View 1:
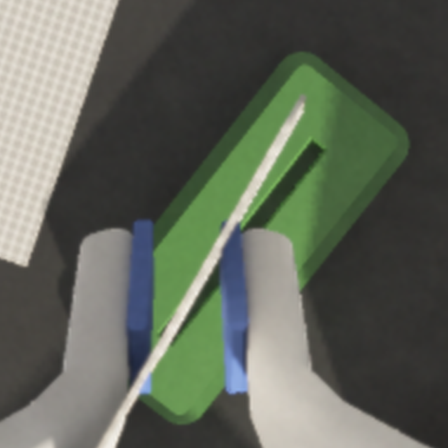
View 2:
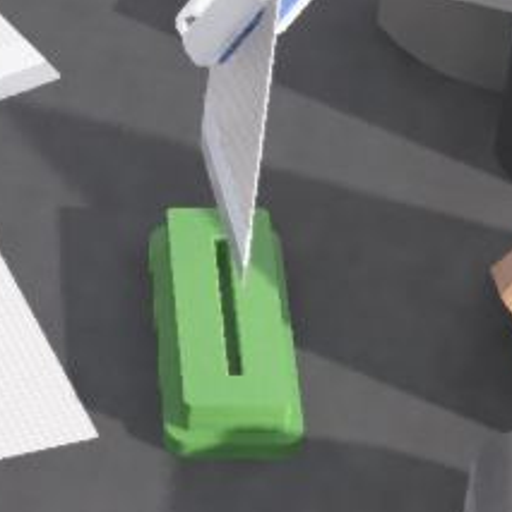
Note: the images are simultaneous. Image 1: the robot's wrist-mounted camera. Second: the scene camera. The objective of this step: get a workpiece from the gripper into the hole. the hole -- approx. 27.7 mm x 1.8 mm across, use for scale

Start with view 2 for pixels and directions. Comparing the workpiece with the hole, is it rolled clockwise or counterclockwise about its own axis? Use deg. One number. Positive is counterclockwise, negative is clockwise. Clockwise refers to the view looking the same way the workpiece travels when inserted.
8
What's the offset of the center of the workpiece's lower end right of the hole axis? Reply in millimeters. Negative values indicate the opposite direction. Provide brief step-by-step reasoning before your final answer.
Leading end at [222, 214], hole at [227, 304]
Gap along the axis ≈ 15.4 mm
Pushed straight in, it lands at [213, 299]
Its miss has a component of 15.0 px left
Scale that way ≈ 7.47 px/mm
Offset = 15.0 / 7.47 = 2.0 mm
Final answer: -2.0
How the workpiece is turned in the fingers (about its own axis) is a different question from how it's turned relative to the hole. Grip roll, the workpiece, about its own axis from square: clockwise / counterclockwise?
Clockwise
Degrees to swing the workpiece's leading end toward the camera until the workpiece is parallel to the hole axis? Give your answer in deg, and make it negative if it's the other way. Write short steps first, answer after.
Leading end at [222, 214]
20 mm back along its center line: [234, 107]
If it were straight, that would be at [234, 98]
The difference has a component of 8.3 px toward the camera
At about 4.86 px/mm, that's 8.3 / 4.86 = 1.7 mm
Its tail end leans asin(1.7 / 20) = 5° that way, so its leading end points away from the camera
Final answer: 5
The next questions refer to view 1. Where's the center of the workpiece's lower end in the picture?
[233, 227]
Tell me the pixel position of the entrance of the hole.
[241, 242]
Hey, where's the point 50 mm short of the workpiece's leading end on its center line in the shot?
[189, 297]
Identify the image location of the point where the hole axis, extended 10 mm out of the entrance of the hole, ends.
[242, 244]
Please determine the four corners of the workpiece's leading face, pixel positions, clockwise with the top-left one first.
[295, 115], [299, 118], [173, 335], [169, 333]
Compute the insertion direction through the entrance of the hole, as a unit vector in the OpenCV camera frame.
[-0.03, -0.10, 0.99]
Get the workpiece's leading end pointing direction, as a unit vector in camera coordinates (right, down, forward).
[0.02, -0.17, 0.99]
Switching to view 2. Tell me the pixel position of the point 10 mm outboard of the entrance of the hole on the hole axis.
[233, 249]
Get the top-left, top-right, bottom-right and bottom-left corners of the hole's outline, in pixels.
[213, 236], [227, 237], [242, 374], [228, 373]
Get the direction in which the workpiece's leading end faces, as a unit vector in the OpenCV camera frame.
[0.05, 0.67, 0.74]
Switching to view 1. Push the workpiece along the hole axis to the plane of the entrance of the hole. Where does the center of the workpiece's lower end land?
[232, 225]
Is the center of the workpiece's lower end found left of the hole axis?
Yes
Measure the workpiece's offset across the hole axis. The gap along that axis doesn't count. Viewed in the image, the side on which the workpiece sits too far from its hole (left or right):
Left
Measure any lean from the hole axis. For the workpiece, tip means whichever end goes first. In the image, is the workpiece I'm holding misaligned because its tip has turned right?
Yes
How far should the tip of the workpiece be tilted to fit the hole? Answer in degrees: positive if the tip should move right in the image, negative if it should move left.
-3°
